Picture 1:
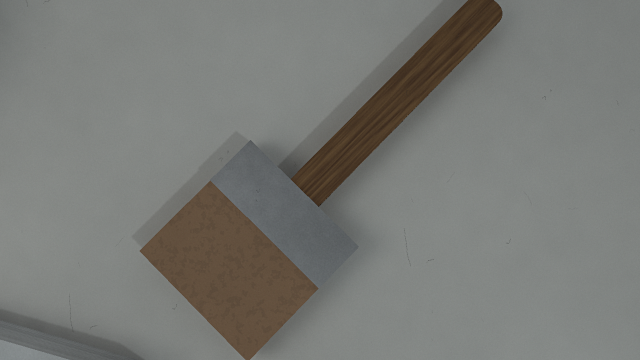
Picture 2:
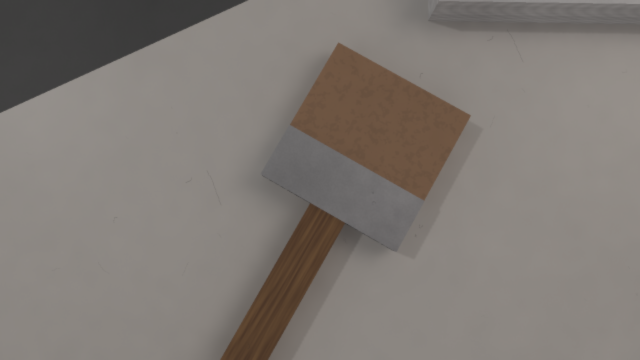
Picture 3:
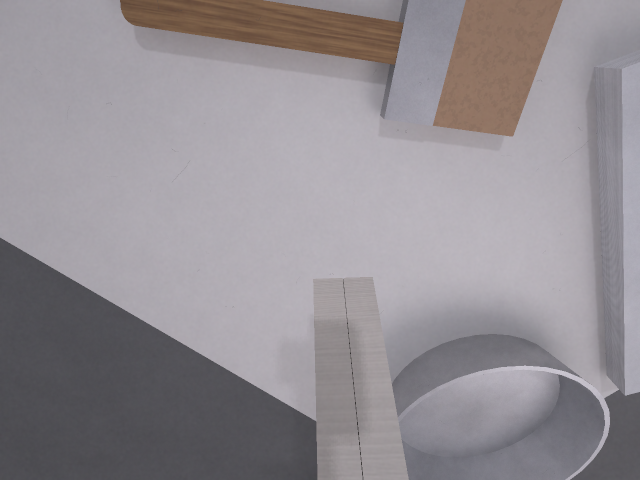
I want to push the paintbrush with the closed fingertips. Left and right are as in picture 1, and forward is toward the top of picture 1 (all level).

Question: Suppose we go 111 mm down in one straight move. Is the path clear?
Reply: No
